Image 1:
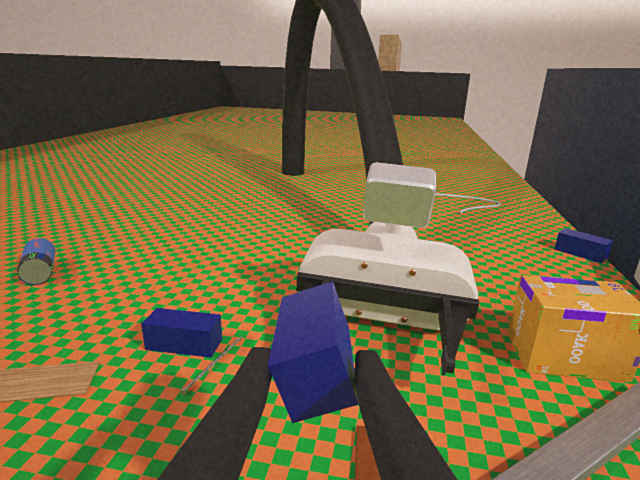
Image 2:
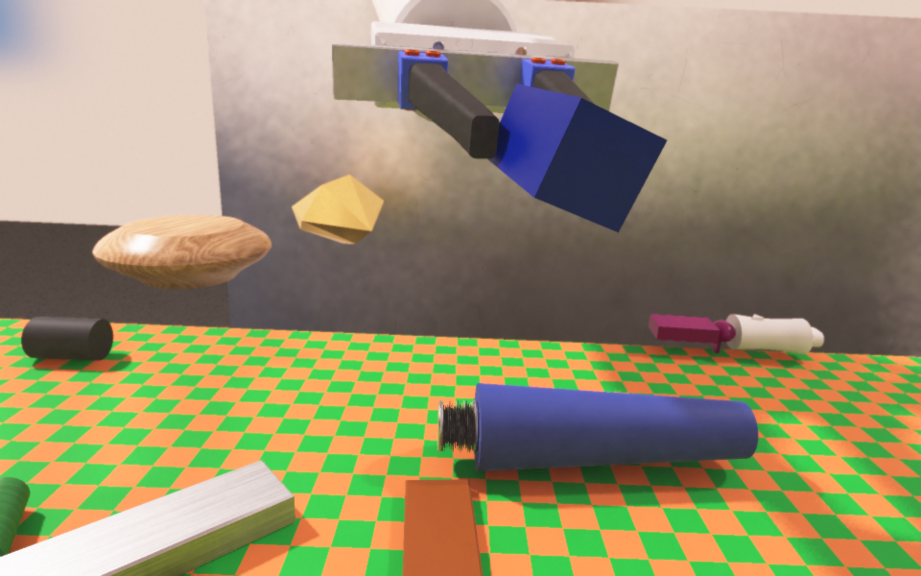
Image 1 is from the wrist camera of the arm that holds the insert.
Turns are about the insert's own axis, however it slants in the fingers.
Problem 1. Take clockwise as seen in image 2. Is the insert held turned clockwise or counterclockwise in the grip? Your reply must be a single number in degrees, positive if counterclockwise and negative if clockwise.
-20
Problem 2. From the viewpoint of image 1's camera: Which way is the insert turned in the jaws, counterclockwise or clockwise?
Counterclockwise
